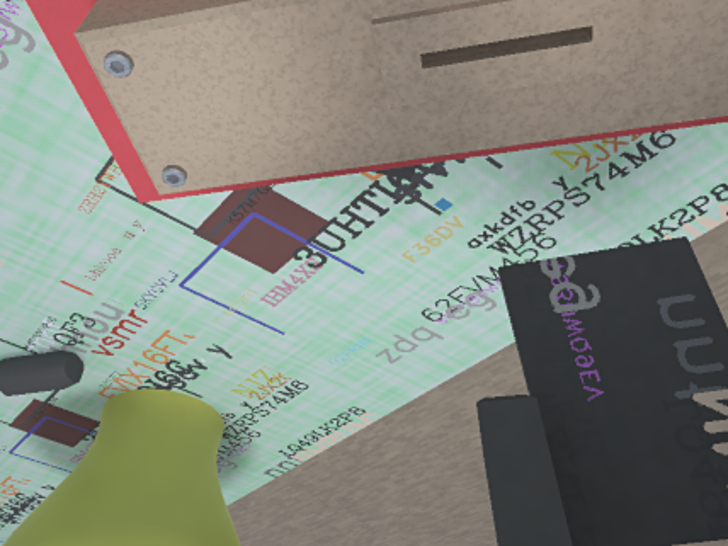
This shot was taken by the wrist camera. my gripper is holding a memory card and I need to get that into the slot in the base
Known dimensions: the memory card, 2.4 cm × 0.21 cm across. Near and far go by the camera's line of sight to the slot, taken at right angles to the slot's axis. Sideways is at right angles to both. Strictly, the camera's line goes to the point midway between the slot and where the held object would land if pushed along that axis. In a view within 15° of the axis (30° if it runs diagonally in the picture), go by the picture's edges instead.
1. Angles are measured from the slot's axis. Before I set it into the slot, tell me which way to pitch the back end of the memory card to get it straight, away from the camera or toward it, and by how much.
Toward the camera by 19°
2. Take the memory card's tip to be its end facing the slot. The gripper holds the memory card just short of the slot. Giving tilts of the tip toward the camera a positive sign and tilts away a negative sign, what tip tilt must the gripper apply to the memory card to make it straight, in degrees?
-19°
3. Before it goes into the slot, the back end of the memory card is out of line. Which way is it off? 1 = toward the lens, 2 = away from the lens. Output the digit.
2
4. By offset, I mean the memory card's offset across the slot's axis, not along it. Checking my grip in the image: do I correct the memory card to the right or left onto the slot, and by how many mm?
Left, 1 mm
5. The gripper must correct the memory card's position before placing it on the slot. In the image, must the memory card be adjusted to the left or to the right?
To the left
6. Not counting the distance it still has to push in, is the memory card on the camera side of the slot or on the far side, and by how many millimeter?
On the far side, 19 mm.
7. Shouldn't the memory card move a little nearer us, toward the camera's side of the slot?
Yes
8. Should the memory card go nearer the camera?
Yes
